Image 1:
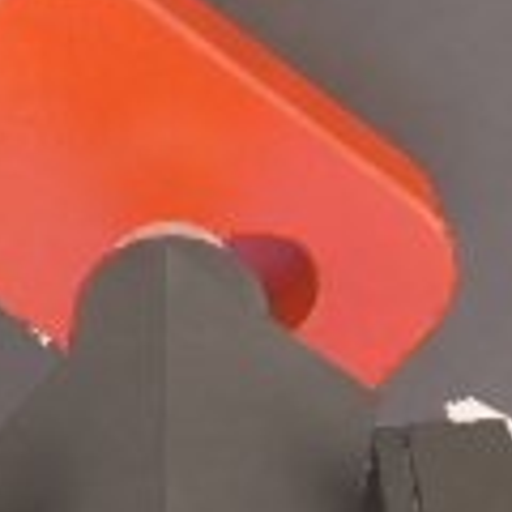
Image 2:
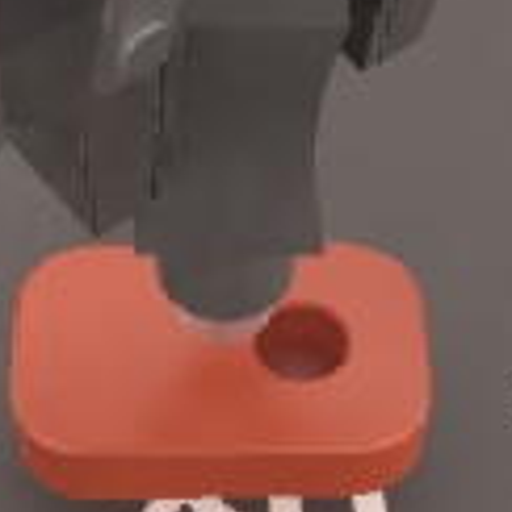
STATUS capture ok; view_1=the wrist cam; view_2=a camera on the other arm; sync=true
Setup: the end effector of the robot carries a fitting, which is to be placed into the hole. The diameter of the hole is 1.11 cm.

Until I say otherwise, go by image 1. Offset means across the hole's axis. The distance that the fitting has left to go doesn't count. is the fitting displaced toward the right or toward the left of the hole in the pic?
toward the left
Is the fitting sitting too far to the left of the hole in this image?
Yes
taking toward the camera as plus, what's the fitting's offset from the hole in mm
+5.7 mm
